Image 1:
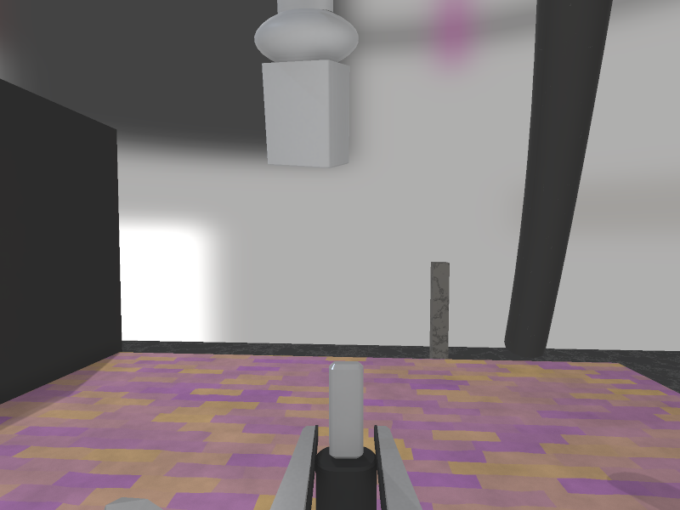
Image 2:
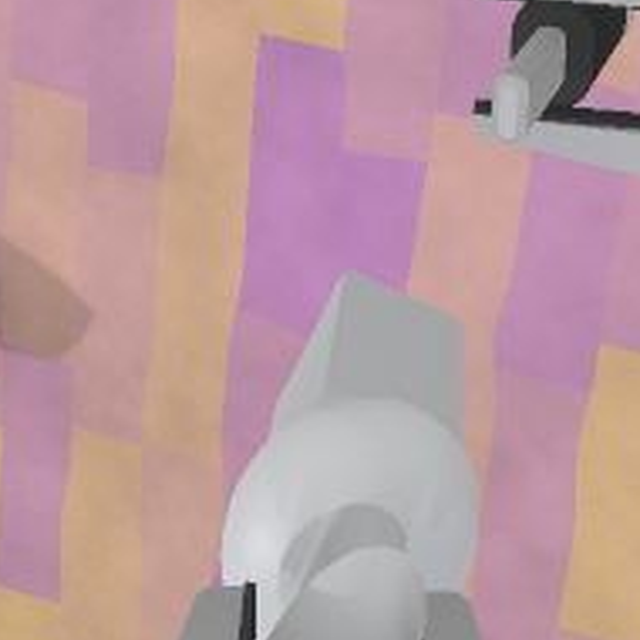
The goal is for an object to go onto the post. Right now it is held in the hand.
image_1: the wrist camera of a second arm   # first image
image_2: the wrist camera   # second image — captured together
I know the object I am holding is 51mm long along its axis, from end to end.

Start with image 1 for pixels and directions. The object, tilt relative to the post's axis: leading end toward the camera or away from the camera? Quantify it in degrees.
15 deg away

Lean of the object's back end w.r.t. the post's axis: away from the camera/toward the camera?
Toward

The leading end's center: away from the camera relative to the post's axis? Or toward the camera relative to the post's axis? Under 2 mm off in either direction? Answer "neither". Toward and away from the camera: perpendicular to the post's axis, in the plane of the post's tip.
neither

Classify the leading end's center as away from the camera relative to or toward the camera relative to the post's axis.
Away

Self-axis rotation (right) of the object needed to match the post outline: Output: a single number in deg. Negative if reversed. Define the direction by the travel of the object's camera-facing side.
23

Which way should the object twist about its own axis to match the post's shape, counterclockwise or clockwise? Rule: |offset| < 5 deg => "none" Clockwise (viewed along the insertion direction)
Counterclockwise

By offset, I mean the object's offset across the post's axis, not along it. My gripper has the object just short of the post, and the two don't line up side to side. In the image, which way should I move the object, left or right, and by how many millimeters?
Right, 9 mm
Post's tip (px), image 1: (346, 362)
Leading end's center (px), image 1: (309, 164)
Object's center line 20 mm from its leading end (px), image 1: (306, 69)
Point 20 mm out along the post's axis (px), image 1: (346, 279)
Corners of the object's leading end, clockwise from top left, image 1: (266, 165), (292, 160), (350, 163), (329, 168)
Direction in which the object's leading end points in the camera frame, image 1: [0.00, 0.94, 0.34]
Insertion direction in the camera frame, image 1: [0.00, 1.00, 0.08]
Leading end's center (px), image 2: (368, 366)
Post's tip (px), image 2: (507, 112)
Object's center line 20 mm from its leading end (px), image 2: (353, 492)
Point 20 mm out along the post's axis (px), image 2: (461, 172)
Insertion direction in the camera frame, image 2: [0.34, -0.22, 0.91]
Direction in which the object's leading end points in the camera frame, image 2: [0.08, -0.24, 0.97]
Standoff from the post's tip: 47 mm
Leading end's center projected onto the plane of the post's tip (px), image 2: (496, 181)
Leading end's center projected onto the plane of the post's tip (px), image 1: (310, 361)

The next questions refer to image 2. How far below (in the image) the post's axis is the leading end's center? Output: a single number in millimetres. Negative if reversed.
9
